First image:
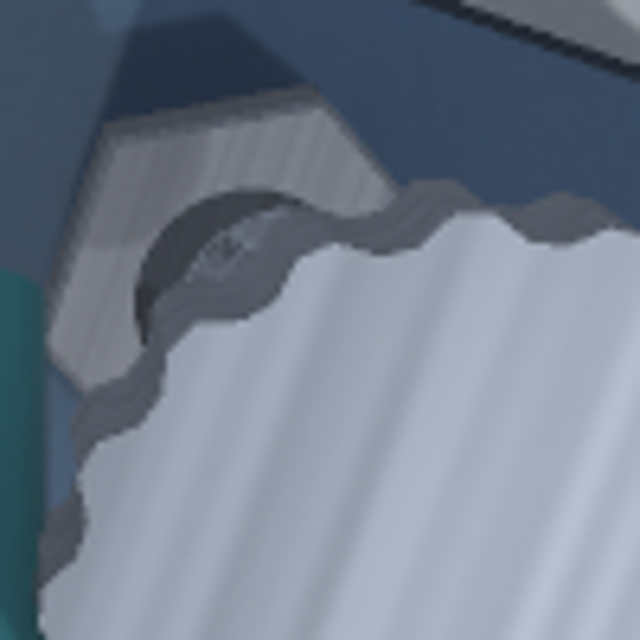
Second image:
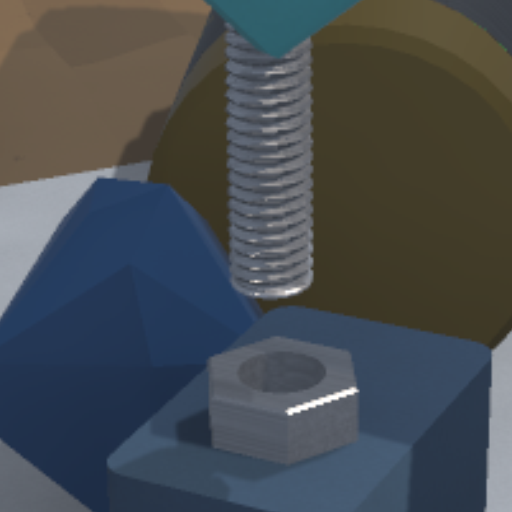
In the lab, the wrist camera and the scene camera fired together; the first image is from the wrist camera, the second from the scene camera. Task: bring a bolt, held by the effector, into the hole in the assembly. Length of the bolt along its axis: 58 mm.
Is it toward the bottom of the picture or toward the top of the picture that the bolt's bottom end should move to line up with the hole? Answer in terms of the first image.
Down
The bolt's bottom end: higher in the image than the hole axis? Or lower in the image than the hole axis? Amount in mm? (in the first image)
Higher, 1.2 mm
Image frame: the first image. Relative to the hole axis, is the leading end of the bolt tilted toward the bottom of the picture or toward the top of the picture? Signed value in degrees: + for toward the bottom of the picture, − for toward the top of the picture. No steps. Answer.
0
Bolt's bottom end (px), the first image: (288, 317)
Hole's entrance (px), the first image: (249, 303)
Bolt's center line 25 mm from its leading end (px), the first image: (350, 426)
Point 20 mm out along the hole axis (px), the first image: (286, 379)
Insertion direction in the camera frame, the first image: [0.01, -0.21, 0.98]
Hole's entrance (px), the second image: (281, 372)
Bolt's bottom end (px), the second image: (271, 282)
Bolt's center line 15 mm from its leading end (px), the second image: (269, 163)
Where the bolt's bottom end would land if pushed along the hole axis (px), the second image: (272, 368)
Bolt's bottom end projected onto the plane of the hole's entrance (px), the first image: (266, 278)
